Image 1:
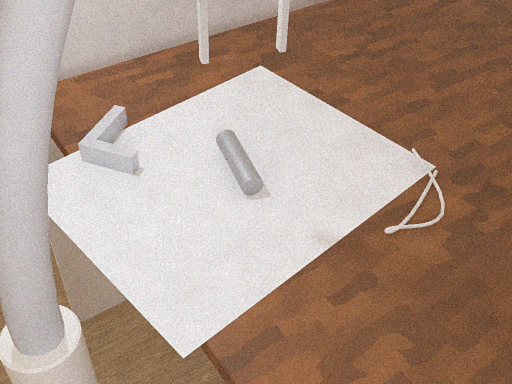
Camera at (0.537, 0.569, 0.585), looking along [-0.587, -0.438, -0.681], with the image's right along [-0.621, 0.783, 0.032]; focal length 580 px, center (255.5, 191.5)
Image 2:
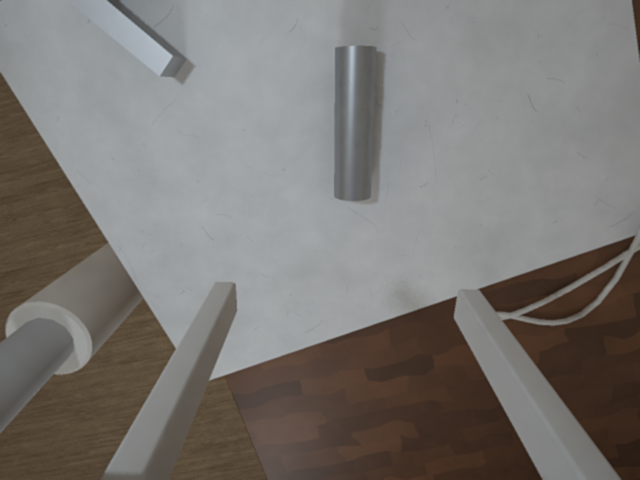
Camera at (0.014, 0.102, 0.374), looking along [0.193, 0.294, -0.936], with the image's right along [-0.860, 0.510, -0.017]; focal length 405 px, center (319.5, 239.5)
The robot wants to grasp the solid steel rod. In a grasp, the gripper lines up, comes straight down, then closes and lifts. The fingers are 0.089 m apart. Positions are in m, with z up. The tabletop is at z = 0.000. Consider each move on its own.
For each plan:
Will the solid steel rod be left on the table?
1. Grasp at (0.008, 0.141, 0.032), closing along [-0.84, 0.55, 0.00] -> Yes
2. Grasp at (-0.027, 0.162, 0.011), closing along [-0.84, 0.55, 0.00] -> Yes
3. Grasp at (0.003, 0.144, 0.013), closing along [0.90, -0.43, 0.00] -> No
